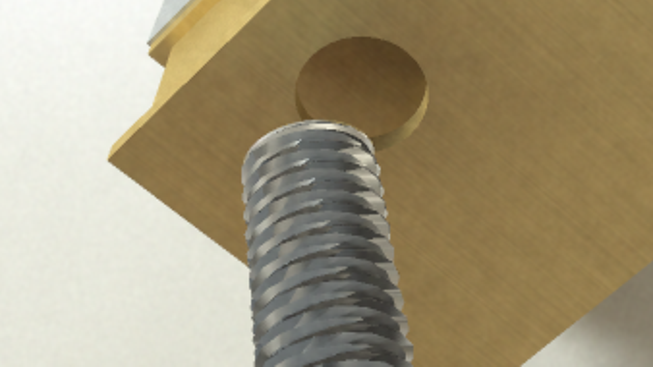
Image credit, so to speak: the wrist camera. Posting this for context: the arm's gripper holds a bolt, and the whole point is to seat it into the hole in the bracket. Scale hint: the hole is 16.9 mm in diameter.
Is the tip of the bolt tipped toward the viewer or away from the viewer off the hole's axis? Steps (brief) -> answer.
If it were straight, the bolt would be seen about 36° from end-on
It's seen about 55° from end-on
Its back end leans 55 - 36 = 19° away from the viewer, so its tip points toward the viewer
Answer: Toward

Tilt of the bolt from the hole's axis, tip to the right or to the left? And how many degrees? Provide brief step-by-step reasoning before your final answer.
Tip at [308, 158]
20 mm back along its center line: [330, 330]
If it were straight, that would be at [298, 286]
The difference has a component of 33.3 px to the right
At about 10.12 px/mm, that's 33.3 / 10.12 = 3.3 mm
Its back end leans asin(3.3 / 20) = 9° that way, so its tip points to the left
Answer: Left, 9°

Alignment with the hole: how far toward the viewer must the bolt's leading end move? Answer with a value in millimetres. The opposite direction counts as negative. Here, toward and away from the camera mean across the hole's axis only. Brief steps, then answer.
Tip at [308, 158], hole at [361, 95]
Gap along the axis ≈ 11.2 mm
Pushed straight in, it lands at [313, 103]
Its miss has a component of 9.7 px away from the viewer
Scale that way ≈ 6.89 px/mm
Offset = 9.7 / 6.89 = 1.4 mm
Answer: +1.4

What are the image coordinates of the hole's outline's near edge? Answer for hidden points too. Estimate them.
[364, 36]

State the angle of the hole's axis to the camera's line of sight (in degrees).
33°
